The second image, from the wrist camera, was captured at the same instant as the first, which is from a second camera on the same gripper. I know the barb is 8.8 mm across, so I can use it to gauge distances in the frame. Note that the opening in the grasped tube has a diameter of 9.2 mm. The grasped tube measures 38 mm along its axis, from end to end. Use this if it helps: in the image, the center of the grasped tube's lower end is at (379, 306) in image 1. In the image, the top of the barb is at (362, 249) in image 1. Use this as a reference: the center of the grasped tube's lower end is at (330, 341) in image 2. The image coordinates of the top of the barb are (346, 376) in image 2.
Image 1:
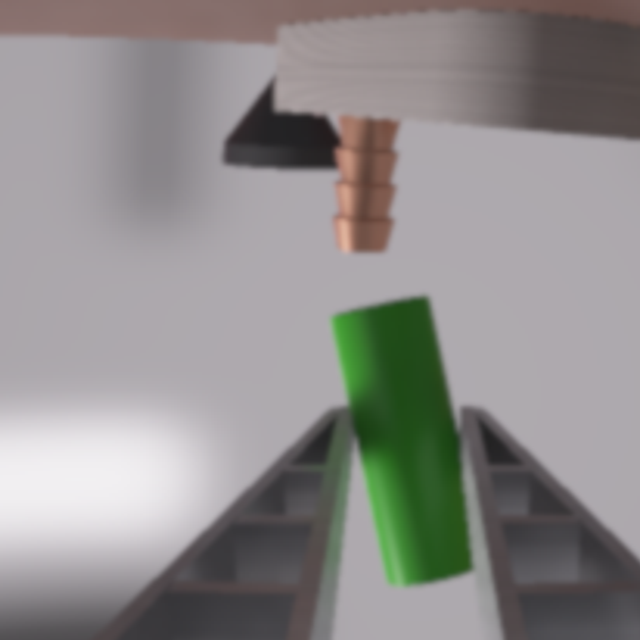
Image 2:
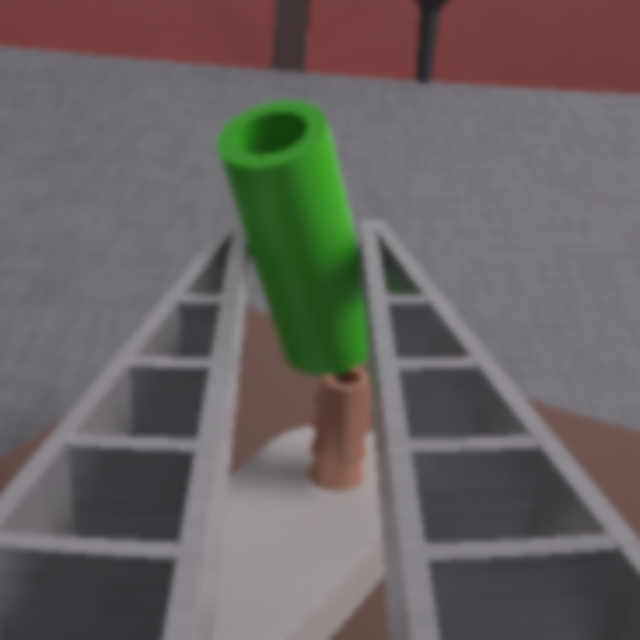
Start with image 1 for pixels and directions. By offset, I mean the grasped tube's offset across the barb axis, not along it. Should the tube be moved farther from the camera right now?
Yes
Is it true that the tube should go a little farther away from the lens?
Yes
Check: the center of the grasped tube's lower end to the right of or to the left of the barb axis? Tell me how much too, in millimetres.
2.8 mm right
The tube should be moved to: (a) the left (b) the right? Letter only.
a
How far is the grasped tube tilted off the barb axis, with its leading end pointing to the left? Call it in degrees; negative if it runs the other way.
15
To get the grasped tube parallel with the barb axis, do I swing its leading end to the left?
No
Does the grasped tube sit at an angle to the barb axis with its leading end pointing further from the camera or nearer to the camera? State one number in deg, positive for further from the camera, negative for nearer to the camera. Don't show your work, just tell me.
14
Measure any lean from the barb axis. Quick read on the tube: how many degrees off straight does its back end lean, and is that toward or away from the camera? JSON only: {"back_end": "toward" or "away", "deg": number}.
{"back_end": "toward", "deg": 14}
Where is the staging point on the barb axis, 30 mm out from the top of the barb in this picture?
(351, 454)
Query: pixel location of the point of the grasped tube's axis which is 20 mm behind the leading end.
(409, 448)
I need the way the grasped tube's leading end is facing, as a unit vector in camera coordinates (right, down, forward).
[-0.21, -0.98, -0.04]
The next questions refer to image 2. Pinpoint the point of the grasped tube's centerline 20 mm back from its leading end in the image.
(301, 238)
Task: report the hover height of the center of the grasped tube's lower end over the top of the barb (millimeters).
7.4
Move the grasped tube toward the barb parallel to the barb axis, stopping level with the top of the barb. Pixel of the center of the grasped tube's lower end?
(326, 384)
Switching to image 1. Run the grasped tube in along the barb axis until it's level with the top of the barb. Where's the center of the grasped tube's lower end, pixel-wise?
(382, 252)
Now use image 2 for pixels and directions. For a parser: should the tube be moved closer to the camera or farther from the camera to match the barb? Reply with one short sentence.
It should be moved farther from the camera.
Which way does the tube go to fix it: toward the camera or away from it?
Away from the camera, 2.5 mm.
